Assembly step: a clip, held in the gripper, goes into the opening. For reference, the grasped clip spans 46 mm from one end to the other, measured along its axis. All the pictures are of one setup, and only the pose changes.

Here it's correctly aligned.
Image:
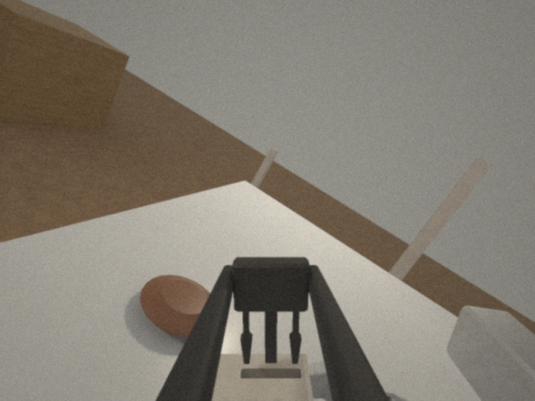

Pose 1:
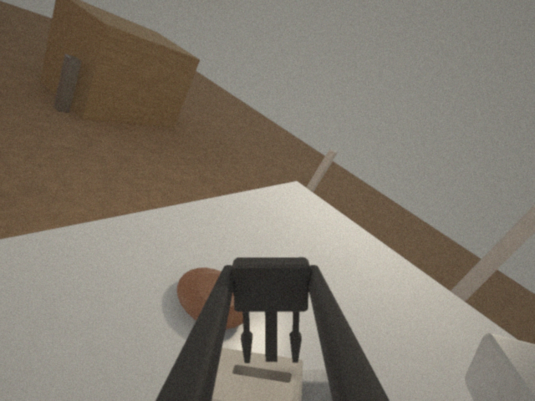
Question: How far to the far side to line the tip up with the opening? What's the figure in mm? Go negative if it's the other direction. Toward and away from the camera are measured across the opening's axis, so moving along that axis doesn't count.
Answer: 1.3
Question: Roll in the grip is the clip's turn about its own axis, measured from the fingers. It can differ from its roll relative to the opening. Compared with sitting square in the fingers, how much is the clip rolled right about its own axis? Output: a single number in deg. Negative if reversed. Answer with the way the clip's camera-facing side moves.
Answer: 0
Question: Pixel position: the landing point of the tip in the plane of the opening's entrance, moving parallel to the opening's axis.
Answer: [271, 375]
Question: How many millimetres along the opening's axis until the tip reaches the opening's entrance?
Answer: 8.7 mm

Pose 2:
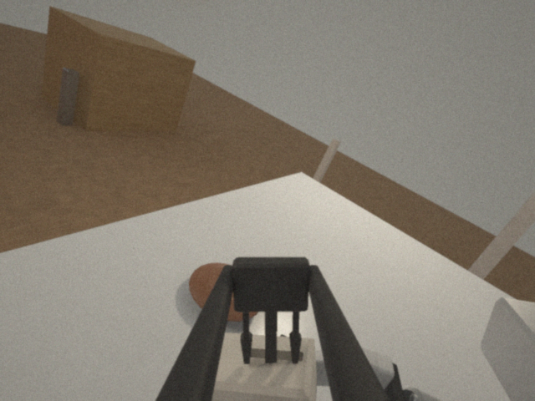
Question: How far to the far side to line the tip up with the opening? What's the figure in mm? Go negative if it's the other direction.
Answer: 4.0
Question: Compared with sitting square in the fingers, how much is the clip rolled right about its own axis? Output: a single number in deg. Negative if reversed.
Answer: 1
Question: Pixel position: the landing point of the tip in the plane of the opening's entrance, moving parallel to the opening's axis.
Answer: [271, 362]
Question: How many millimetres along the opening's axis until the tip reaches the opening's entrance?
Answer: 1.2 mm

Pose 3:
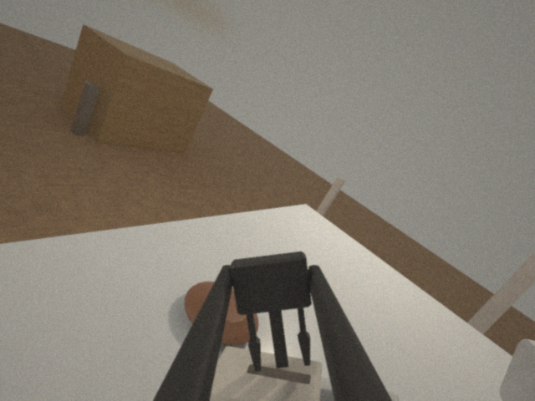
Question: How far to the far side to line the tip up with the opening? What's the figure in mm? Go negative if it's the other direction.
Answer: -2.2
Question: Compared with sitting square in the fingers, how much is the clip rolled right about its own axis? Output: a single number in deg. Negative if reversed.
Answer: 0
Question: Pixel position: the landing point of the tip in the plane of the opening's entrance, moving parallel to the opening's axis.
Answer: [282, 370]
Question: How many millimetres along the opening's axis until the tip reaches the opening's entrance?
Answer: 2.5 mm

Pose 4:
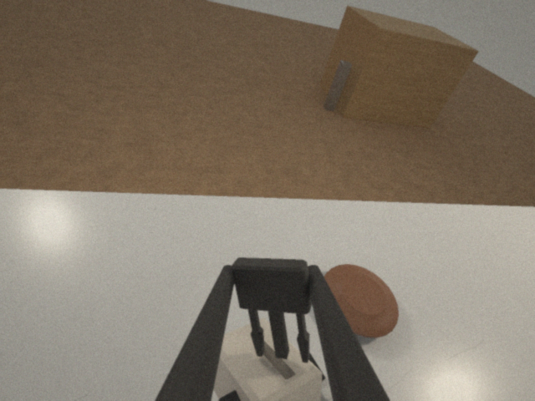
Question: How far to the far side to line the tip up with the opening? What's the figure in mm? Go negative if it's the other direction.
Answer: 1.9
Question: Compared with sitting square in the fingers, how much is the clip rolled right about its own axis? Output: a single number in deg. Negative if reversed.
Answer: -16
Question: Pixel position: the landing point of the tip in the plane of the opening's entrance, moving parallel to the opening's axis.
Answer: [282, 361]
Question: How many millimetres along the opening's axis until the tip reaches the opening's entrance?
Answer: 3.0 mm

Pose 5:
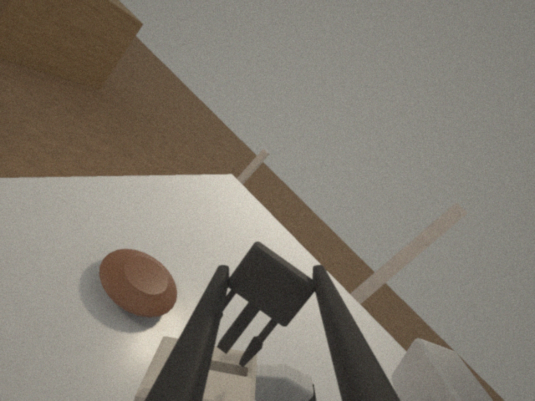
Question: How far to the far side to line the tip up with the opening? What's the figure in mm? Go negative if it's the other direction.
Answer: -0.1
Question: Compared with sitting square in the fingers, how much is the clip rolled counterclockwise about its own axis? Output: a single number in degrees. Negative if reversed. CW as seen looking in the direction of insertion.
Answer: -10
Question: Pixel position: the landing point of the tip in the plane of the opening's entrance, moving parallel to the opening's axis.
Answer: [218, 366]
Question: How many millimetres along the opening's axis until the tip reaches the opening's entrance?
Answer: 9.5 mm

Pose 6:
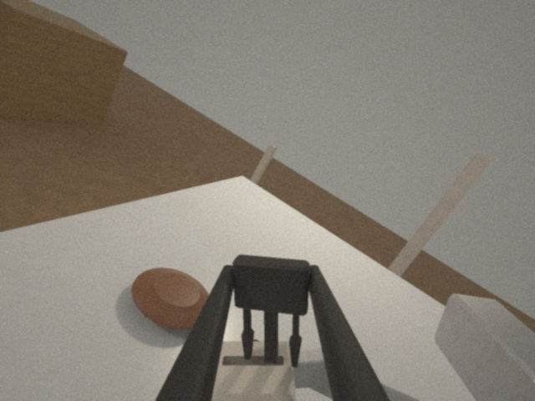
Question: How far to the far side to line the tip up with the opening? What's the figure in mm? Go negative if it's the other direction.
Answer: -0.3
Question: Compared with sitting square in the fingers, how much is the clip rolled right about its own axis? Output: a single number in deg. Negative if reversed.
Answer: -12
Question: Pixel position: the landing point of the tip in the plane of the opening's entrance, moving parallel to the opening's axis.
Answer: [271, 359]
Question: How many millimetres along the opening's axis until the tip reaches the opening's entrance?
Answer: 0.2 mm

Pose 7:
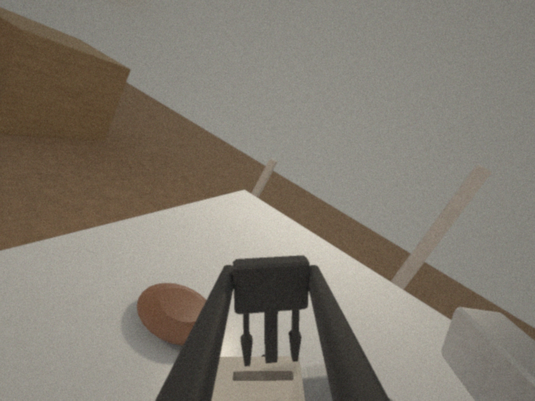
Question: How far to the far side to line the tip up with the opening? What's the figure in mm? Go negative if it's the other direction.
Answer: -0.3
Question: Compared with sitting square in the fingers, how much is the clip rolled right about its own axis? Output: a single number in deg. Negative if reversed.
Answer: 7
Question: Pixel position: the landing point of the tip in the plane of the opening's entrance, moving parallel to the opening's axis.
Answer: [271, 375]
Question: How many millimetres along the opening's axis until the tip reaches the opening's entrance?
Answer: 7.6 mm
